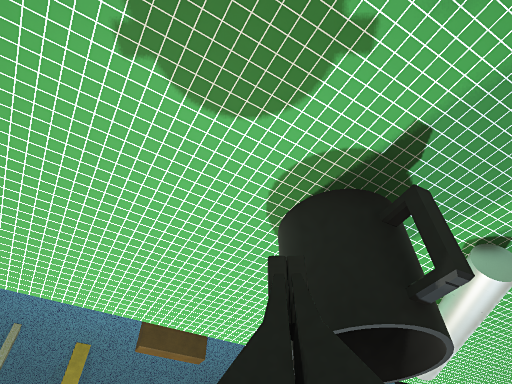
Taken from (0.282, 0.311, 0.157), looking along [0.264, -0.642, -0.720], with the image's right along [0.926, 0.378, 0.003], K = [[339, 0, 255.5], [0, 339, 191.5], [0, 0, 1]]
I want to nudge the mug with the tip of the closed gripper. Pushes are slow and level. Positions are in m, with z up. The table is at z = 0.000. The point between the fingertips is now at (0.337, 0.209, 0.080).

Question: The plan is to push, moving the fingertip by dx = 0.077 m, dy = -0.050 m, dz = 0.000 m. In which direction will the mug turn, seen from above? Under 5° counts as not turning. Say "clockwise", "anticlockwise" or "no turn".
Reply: no turn
